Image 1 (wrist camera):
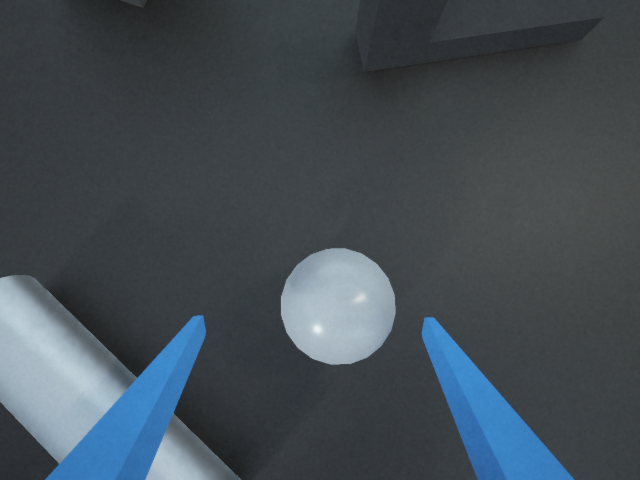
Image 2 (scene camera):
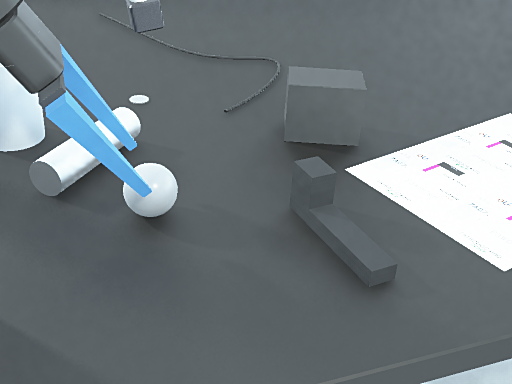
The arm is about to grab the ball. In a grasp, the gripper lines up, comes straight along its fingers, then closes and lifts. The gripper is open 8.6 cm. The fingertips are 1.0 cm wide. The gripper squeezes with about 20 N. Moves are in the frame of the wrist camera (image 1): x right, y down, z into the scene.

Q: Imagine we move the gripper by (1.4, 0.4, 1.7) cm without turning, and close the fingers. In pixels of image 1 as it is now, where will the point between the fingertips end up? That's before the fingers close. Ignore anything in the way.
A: (346, 323)

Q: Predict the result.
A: It's held firmly, and lifts cleanly.
